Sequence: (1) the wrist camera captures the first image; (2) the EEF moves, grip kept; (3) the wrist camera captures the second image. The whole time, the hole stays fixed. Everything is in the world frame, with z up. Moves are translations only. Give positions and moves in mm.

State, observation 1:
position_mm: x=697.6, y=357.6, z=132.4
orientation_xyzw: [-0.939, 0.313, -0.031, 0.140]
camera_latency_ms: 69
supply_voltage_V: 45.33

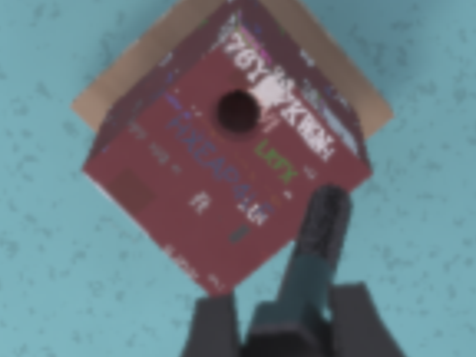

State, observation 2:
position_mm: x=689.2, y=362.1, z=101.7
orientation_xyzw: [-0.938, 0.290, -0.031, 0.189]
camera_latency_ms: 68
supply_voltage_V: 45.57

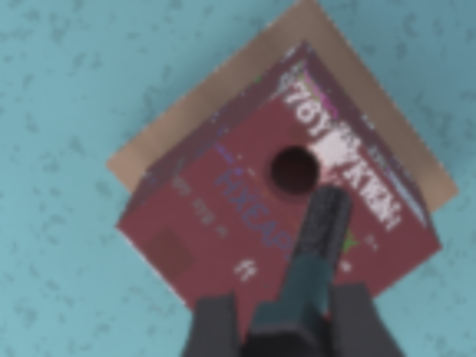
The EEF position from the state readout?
x=689.2, y=362.1, z=101.7

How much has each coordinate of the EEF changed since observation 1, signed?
x=-8.4, y=4.5, z=-30.7
